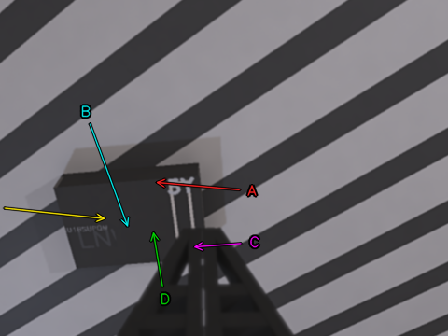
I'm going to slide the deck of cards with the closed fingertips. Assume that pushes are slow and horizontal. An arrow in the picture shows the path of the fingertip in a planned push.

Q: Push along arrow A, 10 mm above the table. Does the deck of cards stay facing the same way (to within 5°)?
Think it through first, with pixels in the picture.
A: The push goes from (239, 189) to (157, 182).
In the picture, it goes mostly left.
The center of mass is at (136, 216).
The push's line passes above the center of mass.
Pushing left, above the center of mass, turns it counterclockwise.
Answer: No
